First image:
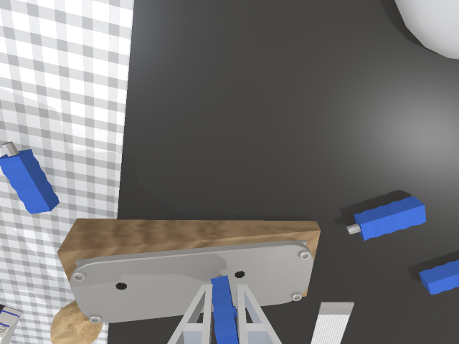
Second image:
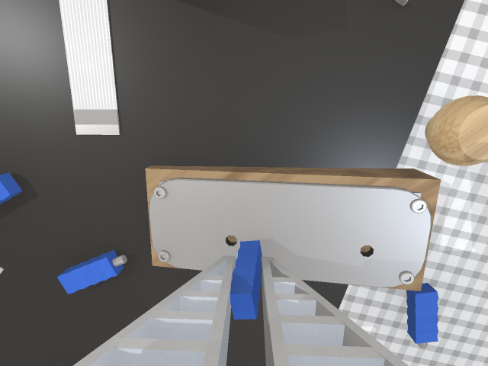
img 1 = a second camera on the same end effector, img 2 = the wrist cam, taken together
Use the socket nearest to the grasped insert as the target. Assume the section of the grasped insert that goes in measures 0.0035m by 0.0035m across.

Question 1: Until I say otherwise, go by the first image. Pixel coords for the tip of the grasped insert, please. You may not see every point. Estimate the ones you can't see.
(220, 278)
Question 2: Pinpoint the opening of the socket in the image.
(239, 274)
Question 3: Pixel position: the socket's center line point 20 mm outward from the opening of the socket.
(249, 318)
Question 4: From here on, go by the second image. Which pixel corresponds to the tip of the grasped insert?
(253, 245)
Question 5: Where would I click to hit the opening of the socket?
(231, 240)
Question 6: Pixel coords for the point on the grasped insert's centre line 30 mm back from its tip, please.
(242, 306)
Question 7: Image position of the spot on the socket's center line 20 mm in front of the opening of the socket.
(219, 267)
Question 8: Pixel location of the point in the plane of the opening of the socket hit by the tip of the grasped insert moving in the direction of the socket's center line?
(253, 243)
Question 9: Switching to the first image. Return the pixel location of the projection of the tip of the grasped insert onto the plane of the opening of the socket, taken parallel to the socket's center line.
(219, 275)
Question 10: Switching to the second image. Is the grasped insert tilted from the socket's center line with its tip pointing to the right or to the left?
left
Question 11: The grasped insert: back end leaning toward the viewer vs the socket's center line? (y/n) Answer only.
no
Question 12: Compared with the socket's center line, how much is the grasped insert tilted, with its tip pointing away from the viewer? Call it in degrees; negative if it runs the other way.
-8
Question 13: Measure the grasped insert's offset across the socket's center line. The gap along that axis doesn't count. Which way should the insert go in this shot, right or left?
It should go left.
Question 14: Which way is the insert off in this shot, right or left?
It's off to the right.
